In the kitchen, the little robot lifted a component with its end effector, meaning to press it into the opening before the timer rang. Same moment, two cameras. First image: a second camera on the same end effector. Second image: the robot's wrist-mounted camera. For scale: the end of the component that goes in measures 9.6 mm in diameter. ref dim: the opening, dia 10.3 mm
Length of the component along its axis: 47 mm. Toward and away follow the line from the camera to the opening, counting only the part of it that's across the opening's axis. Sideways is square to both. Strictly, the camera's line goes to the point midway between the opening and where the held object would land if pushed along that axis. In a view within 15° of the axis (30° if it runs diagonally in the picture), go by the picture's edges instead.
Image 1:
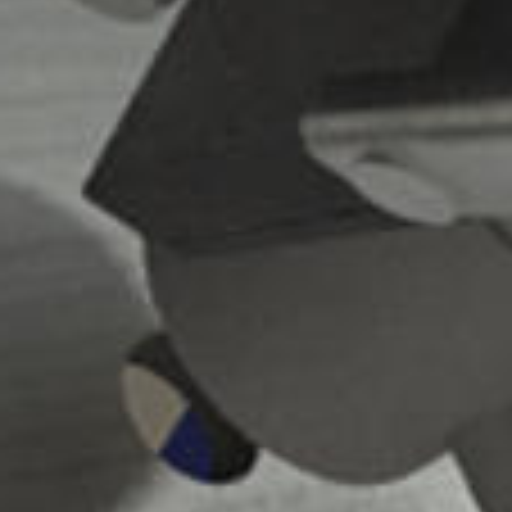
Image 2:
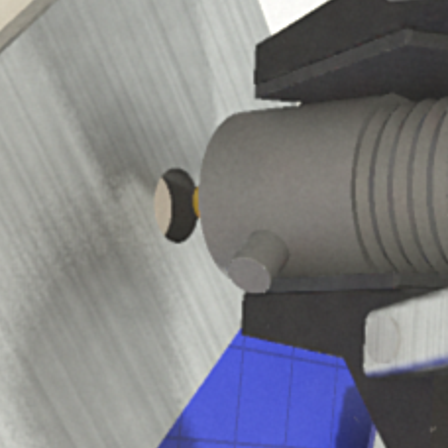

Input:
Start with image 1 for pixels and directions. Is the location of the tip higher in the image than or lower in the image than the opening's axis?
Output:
Higher

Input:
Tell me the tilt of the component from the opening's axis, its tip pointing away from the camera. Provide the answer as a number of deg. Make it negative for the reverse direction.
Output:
-1
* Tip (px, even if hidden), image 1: [224, 358]
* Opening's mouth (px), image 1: [193, 407]
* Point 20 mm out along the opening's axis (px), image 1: [442, 246]
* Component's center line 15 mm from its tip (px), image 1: [413, 231]
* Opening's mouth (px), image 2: [177, 205]
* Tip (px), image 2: [204, 201]
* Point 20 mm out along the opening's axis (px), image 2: [316, 196]
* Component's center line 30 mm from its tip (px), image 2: [434, 187]
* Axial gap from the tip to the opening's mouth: 3.1 mm
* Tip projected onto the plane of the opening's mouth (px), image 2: [184, 202]
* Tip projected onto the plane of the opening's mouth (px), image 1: [190, 381]

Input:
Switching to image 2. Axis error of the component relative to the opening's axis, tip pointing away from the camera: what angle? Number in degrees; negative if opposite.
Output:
-1
